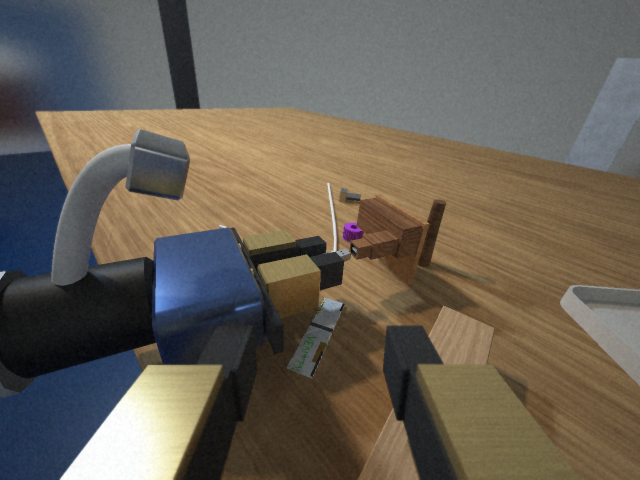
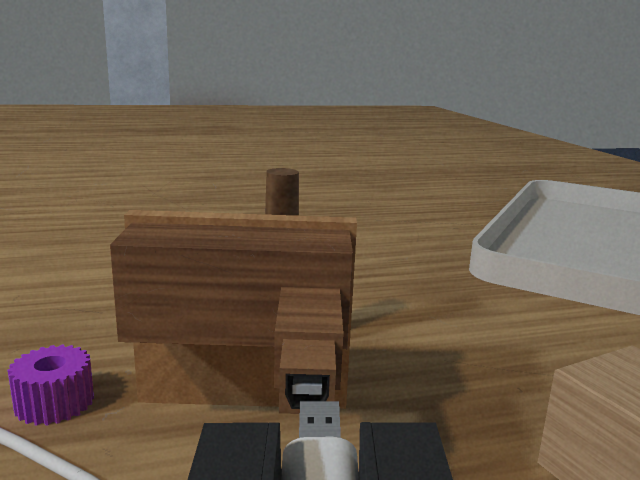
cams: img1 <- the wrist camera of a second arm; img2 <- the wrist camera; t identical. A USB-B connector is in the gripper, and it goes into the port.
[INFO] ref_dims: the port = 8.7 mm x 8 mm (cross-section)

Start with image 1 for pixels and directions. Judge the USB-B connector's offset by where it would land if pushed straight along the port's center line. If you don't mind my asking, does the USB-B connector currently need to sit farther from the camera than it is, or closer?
farther
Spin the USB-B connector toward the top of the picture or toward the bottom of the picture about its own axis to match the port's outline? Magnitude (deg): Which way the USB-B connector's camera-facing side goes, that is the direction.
down, 2.2°
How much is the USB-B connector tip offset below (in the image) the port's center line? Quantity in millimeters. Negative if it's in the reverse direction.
+2.3
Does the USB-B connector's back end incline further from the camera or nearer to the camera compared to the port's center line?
further
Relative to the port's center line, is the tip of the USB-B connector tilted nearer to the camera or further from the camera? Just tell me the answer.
nearer
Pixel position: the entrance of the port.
(353,250)
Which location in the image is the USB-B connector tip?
(348,254)
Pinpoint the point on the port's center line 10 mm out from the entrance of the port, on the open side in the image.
(343,252)
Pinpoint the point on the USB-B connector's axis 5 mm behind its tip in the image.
(343,256)
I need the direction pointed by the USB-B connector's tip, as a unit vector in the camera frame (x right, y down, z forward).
[0.89, -0.29, 0.35]
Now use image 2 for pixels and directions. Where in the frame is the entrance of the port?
(307,391)
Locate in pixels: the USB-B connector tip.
(319,413)
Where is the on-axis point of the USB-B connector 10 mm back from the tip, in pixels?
(319,450)
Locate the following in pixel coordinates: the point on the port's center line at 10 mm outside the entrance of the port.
(306,419)
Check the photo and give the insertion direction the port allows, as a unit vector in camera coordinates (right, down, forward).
[0.00, -0.33, 0.94]
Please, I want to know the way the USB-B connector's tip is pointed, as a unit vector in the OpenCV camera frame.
[-0.01, -0.45, 0.89]
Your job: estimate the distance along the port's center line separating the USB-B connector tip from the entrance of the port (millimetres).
6.8 mm
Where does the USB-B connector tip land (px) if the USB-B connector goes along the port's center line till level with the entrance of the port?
(319,395)
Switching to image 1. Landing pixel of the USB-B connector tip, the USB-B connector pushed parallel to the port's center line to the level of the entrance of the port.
(355,252)
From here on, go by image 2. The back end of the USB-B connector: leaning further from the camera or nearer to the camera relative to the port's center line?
further
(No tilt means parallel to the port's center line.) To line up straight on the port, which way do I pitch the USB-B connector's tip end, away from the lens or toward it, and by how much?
Away from the lens, 7.7°
